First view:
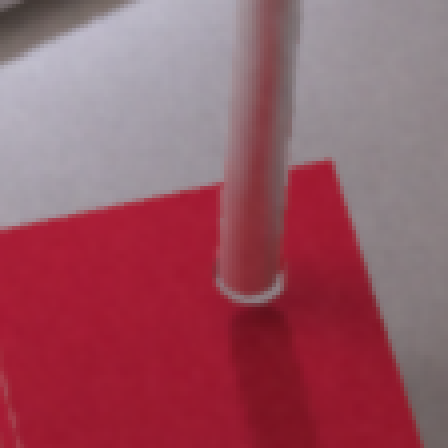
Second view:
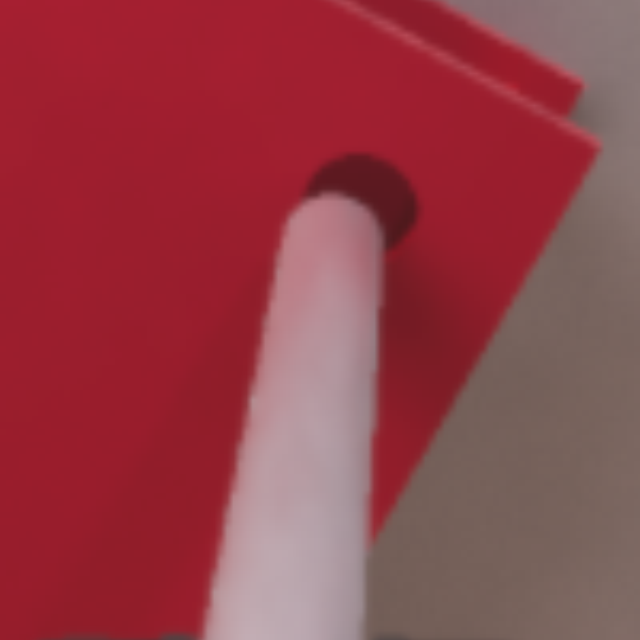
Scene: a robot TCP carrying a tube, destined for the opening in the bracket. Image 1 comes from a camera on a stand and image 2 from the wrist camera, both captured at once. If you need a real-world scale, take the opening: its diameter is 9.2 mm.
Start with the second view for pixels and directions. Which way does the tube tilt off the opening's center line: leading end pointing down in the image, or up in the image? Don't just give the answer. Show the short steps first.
Leading end at (332, 243)
50 mm back along its center line: (302, 483)
If it were straight, that would be at (281, 440)
The difference has a component of 43.1 px down in the image
At about 16.85 px/mm, that's 43.1 / 16.85 = 2.6 mm
Its tail end leans asin(2.6 / 50) = 3° that way, so its leading end points up in the image
=> up

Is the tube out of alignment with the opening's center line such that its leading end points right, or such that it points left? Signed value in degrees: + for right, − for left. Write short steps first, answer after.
Leading end at (332, 243)
50 mm back along its center line: (302, 483)
If it were straight, that would be at (281, 440)
The difference has a component of 20.2 px right
At about 17.64 px/mm, that's 20.2 / 17.64 = 1.1 mm
Its tail end leans asin(1.1 / 50) = 1° that way, so its leading end points left
=> -1

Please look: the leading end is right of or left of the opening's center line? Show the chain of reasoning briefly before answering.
Leading end at (332, 243), opening at (359, 211)
Gap along the axis ≈ 4.1 mm
Pushed straight in, it lands at (335, 231)
Its miss has a component of 23.8 px left
Scale that way ≈ 12.79 px/mm
Offset = 23.8 / 12.79 = 1.9 mm
=> left

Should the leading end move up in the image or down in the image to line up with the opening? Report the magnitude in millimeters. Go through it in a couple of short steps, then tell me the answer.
Leading end at (332, 243), opening at (359, 211)
Gap along the axis ≈ 4.1 mm
Pushed straight in, it lands at (335, 231)
Its miss has a component of 20.0 px down in the image
Scale that way ≈ 12.5 px/mm
Offset = 20.0 / 12.5 = 1.6 mm
=> up, 1.6 mm
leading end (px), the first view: (248, 268)
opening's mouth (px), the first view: (251, 270)
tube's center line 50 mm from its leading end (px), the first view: (266, 33)
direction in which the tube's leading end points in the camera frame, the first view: [-0.01, 0.68, 0.74]
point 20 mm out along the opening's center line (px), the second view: (345, 272)
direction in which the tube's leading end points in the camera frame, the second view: [-0.01, -0.28, 0.96]
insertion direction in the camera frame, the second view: [0.01, -0.23, 0.97]
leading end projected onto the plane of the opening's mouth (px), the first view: (249, 287)
